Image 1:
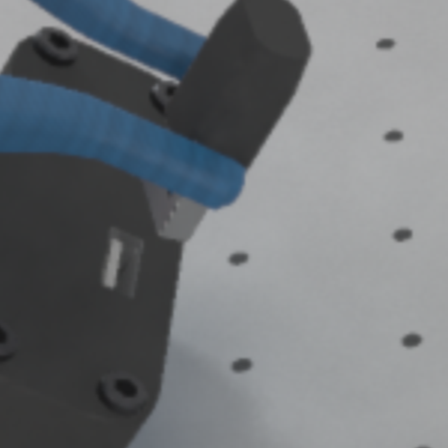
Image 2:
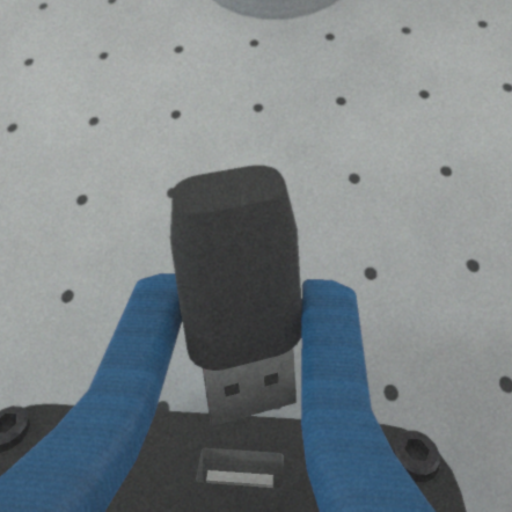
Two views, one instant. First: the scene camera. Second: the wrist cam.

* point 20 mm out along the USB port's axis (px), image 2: (235, 362)
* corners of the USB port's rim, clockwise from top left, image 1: (110, 225), (143, 240), (133, 298), (99, 284)
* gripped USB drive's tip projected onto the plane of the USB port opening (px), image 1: (122, 272)
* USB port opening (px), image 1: (121, 262)

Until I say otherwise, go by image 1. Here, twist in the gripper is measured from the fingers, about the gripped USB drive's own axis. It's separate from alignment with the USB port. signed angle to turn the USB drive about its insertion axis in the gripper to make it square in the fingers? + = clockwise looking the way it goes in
+18°

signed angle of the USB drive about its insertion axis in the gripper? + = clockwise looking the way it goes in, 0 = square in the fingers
-18°
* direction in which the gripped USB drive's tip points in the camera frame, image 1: [-0.55, 0.67, 0.51]
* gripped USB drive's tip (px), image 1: (163, 209)

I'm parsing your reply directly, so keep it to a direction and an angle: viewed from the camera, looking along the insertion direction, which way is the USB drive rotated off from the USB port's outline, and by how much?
counterclockwise 18°

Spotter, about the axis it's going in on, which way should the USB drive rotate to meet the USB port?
Clockwise

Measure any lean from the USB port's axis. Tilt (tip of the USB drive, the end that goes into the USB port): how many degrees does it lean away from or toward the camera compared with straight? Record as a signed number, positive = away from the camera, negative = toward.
-3°

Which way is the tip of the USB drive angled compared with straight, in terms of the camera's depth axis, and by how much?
Toward the camera, 3°
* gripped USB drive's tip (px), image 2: (251, 401)
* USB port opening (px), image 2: (240, 467)

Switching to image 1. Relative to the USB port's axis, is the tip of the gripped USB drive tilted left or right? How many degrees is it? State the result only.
2 deg right
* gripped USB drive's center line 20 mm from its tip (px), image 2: (239, 284)

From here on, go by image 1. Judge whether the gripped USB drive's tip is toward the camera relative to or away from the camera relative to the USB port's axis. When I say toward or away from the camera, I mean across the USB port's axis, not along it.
toward

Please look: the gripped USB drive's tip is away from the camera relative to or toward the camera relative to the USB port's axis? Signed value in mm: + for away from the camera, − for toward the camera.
-2
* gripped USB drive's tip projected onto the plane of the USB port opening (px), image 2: (253, 465)
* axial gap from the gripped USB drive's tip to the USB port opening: 13 mm
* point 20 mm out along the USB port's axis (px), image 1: (186, 163)
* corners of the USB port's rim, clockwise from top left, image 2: (201, 447), (283, 453), (282, 488), (195, 482)
